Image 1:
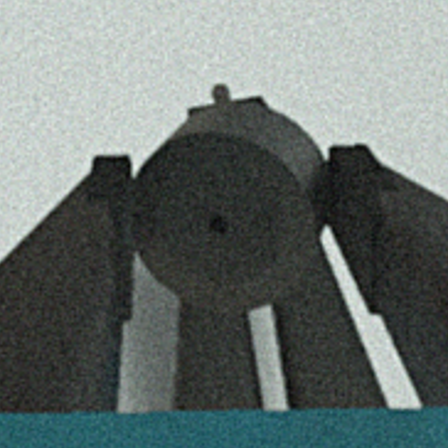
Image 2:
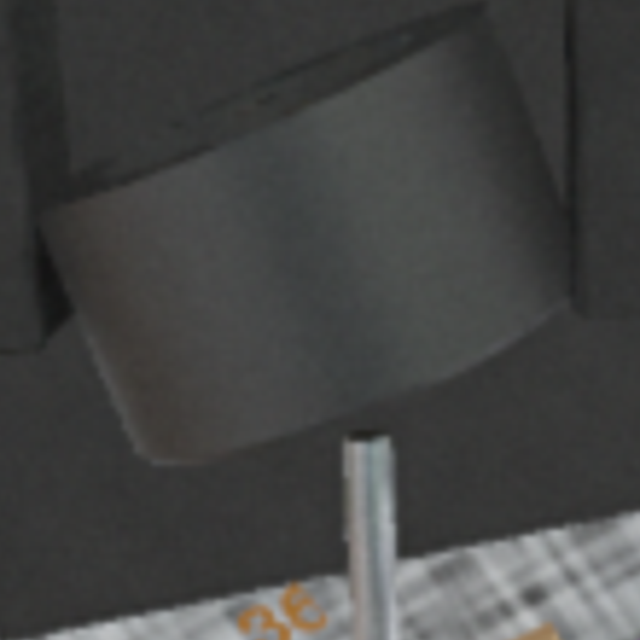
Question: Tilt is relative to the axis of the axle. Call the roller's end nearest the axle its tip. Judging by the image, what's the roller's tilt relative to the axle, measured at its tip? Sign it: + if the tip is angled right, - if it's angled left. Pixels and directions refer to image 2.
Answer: 19°
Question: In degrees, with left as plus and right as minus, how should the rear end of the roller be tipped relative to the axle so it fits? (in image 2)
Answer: -19°
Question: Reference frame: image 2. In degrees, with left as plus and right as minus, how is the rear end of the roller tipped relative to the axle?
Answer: +19°
